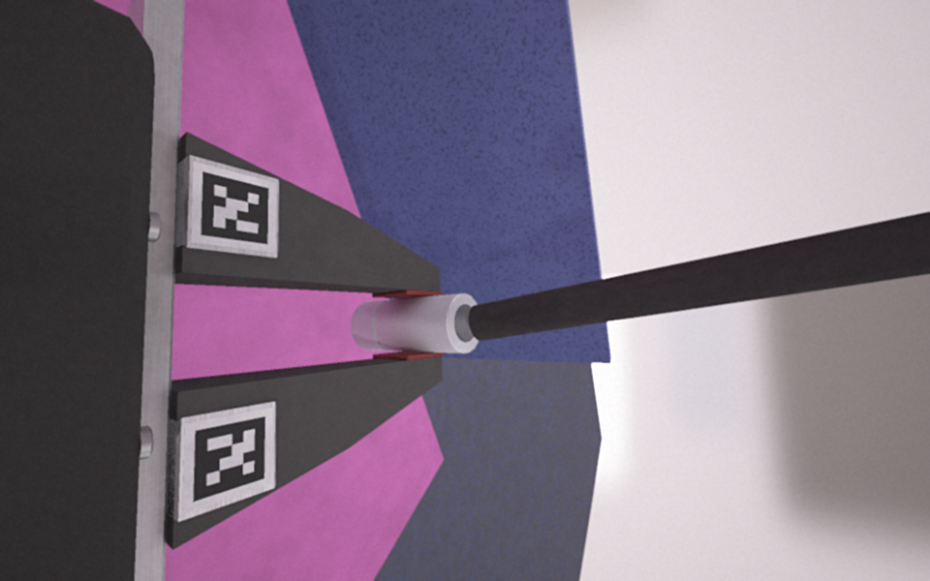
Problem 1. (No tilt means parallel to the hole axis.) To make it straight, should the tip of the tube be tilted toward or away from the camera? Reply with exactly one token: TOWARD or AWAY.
AWAY

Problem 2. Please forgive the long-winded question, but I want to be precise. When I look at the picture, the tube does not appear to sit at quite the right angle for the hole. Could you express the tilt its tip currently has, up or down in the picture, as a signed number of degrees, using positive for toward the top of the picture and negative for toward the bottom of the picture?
-7.5°

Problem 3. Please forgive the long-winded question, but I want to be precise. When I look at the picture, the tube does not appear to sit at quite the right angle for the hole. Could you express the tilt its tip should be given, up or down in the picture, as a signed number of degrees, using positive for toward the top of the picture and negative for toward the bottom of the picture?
+7.5°
